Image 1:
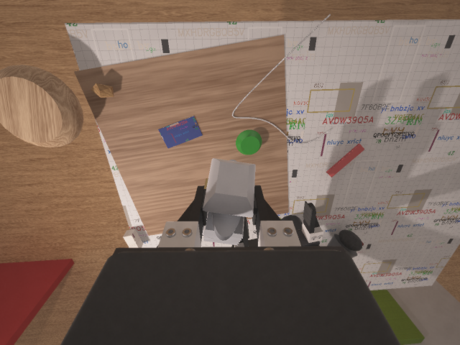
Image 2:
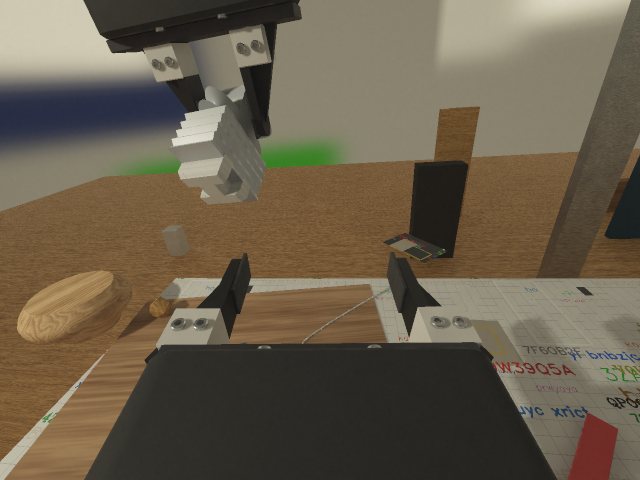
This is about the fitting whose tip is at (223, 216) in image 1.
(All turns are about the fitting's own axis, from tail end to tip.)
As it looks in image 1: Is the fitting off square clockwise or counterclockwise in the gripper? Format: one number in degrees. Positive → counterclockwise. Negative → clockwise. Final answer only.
-7
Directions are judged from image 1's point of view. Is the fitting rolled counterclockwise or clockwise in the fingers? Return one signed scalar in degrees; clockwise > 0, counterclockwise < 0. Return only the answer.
+7
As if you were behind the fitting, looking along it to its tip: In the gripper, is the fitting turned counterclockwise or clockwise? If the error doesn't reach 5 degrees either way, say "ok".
clockwise
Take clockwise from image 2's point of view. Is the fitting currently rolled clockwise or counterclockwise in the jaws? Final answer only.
counterclockwise
